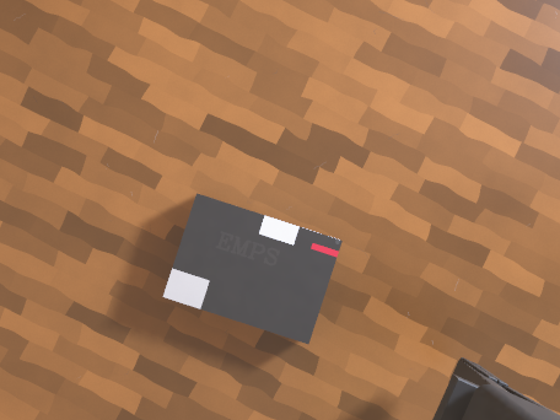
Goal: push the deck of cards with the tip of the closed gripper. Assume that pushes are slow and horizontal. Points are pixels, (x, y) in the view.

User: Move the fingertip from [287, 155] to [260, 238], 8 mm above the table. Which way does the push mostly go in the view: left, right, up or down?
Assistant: down

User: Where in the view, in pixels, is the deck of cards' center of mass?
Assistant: [252, 267]

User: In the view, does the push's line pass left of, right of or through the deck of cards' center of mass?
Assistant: Through it

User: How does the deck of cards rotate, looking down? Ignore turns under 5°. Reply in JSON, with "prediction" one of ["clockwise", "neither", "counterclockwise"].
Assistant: {"prediction": "neither"}
